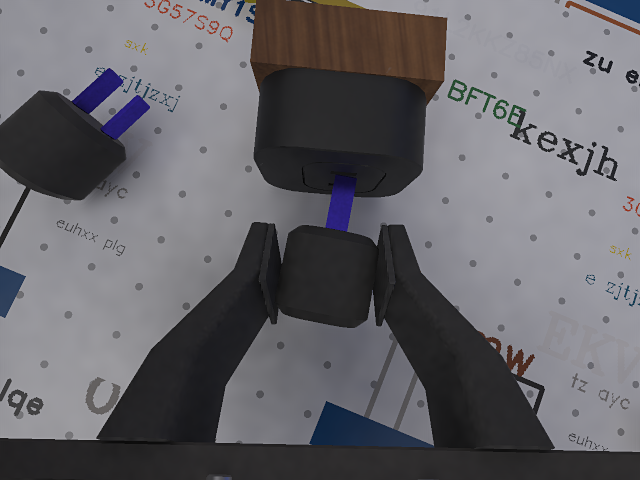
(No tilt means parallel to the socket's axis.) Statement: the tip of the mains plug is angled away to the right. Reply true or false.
true
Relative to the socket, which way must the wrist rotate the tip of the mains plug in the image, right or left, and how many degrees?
Left, 6.4 degrees
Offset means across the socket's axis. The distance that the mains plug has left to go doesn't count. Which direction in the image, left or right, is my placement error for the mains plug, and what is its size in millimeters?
Right, 1 mm
